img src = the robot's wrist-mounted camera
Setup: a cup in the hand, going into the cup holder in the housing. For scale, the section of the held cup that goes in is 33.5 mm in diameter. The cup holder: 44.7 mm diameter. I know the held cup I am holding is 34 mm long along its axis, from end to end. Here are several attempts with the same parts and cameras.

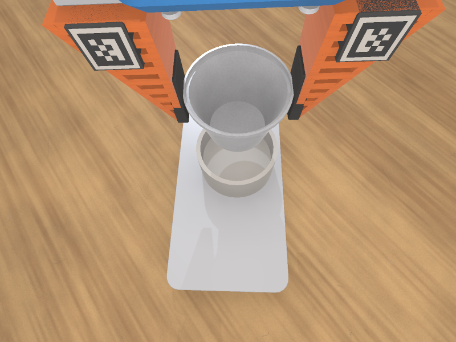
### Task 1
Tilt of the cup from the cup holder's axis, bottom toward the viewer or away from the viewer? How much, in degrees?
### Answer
away, 3 degrees
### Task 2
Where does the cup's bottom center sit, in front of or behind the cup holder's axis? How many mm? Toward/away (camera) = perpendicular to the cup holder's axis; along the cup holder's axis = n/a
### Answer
behind, 7.3 mm
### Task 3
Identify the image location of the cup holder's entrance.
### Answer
[236, 146]

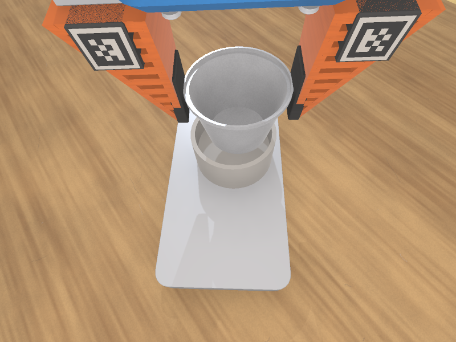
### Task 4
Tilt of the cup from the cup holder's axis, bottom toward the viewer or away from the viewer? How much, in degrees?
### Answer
0 degrees
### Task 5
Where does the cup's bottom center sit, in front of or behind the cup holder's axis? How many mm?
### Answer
behind, 0.3 mm
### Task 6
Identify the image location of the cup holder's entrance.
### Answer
[233, 131]

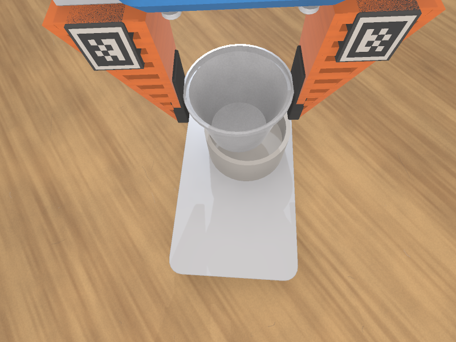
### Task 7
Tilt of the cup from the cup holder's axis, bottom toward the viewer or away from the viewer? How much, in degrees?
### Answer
away, 1 degree
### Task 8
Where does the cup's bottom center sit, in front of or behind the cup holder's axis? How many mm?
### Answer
in front, 0.7 mm
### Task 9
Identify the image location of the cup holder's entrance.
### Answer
[247, 125]

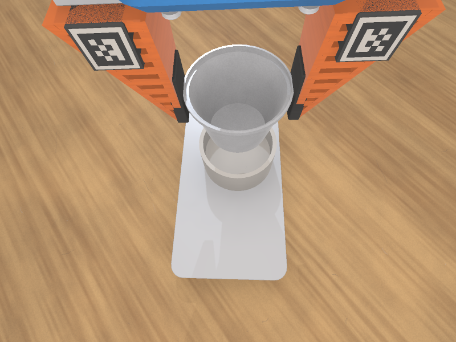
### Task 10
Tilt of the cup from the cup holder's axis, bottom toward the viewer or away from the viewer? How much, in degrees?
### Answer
0 degrees
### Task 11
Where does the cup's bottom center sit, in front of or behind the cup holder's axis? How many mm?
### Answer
0.0 mm
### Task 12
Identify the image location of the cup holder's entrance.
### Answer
[237, 141]

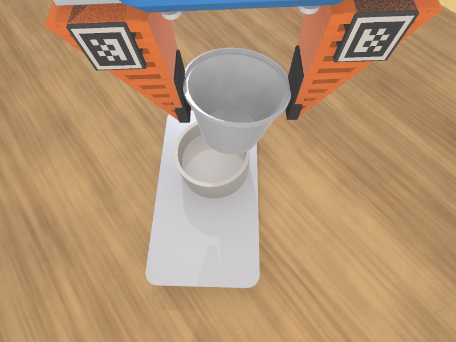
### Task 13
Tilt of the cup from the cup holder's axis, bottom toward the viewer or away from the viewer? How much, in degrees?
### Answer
toward, 7 degrees
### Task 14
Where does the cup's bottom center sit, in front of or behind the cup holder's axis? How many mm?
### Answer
behind, 0.5 mm
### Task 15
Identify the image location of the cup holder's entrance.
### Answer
[211, 150]

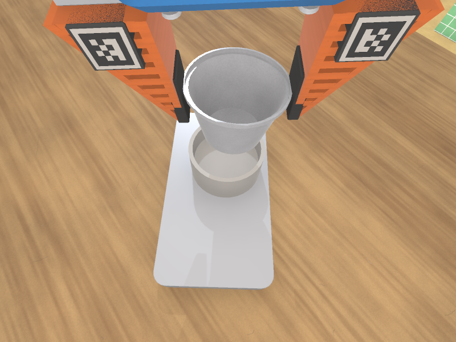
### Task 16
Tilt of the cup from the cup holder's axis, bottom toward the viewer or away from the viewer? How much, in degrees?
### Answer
toward, 1 degree
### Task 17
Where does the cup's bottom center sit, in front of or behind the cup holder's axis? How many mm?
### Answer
in front, 1.8 mm
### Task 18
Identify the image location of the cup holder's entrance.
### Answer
[227, 147]
